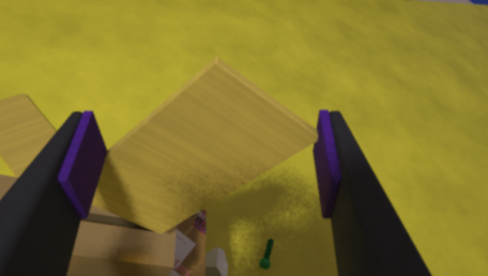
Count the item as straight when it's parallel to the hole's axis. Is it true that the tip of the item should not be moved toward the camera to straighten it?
No
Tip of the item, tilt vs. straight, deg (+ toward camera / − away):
-2.5°
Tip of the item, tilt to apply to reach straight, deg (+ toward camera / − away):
2.5°
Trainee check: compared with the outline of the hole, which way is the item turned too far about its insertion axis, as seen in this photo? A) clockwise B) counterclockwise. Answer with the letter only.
A
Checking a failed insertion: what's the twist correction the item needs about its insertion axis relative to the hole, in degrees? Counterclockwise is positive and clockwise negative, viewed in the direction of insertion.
2.0°
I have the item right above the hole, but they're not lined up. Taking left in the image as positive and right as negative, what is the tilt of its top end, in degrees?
-22.7°
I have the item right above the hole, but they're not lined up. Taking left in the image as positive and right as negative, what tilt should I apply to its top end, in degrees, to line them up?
22.7°
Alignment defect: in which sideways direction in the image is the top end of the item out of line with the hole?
Right
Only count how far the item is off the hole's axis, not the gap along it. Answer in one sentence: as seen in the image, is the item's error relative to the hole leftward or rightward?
Its error is rightward.
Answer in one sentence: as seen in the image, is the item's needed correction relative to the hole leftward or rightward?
Its needed correction is leftward.
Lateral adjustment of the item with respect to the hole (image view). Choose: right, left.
Left
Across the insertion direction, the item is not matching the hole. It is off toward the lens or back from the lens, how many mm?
Toward the lens, 5.2 mm.
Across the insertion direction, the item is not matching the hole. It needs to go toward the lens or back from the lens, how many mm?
Back from the lens, 5.2 mm.
